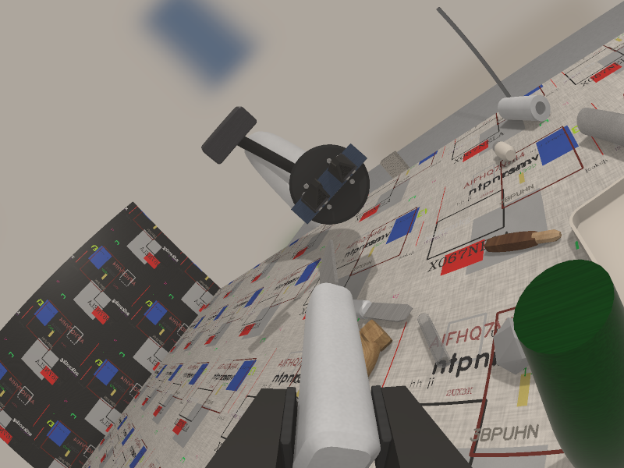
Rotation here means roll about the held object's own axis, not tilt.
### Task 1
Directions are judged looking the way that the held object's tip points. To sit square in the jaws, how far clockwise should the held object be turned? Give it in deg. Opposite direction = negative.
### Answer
-17.6

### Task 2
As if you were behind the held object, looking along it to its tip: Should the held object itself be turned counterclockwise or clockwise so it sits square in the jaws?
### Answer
counterclockwise

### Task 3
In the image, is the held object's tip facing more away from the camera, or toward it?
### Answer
away
